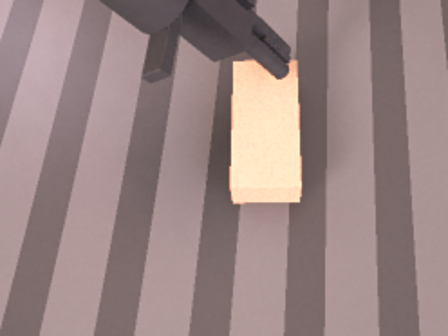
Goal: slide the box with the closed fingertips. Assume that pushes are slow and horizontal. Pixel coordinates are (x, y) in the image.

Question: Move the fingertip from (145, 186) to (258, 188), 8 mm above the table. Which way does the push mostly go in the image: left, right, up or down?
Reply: right

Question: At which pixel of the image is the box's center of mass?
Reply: (265, 130)

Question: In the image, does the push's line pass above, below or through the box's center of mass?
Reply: Below it

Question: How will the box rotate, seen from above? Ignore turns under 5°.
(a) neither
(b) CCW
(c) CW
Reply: b
